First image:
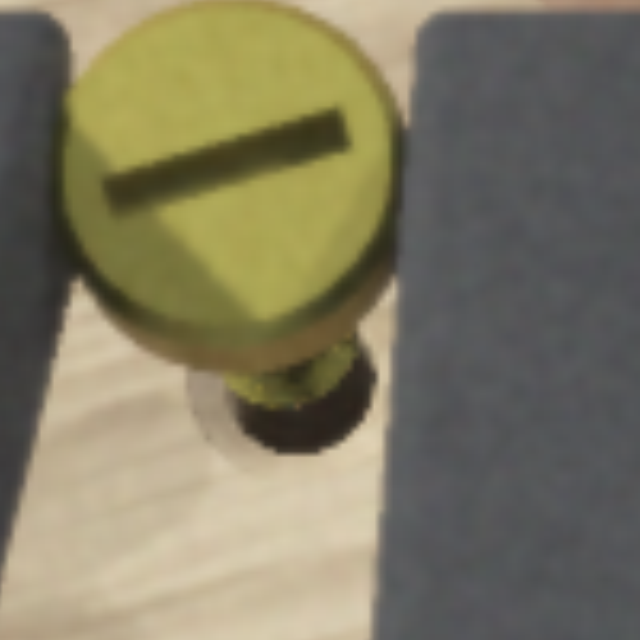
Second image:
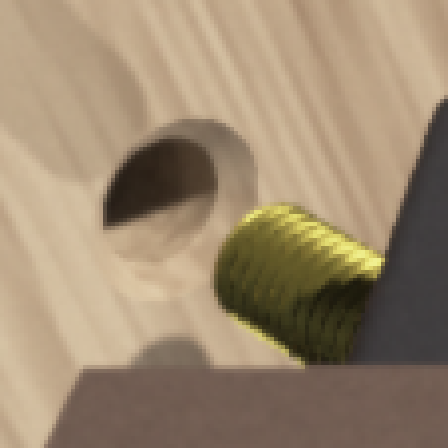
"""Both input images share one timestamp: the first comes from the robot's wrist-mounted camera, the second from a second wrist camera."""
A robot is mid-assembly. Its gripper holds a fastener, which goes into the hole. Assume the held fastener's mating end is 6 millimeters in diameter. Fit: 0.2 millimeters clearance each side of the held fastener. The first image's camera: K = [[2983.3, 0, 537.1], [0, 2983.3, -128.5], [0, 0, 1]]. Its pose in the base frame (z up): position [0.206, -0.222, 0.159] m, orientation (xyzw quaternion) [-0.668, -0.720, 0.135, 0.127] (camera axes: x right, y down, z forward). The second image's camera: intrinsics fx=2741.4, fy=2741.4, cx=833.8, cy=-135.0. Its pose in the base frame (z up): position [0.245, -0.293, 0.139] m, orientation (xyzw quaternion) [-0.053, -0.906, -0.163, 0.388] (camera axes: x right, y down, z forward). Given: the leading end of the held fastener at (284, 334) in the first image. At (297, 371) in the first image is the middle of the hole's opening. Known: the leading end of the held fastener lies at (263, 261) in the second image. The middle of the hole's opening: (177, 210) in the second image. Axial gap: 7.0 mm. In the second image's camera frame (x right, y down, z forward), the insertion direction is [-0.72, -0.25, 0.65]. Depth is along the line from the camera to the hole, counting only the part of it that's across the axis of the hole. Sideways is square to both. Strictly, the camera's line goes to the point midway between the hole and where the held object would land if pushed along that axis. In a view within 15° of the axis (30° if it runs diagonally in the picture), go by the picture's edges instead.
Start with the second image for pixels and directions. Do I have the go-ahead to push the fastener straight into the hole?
Yes. It's lined up and straight, so guide it straight in.
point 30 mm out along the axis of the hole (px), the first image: (229, 175)
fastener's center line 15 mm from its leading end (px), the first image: (253, 241)
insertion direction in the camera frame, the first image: [0.00, 0.36, 0.93]
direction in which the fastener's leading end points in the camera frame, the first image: [-0.01, 0.36, 0.93]
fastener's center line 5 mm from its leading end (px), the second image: (328, 301)
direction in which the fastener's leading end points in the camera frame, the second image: [-0.71, -0.26, 0.65]
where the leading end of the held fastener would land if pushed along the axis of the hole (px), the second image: (177, 210)
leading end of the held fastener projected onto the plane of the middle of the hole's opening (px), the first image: (297, 371)
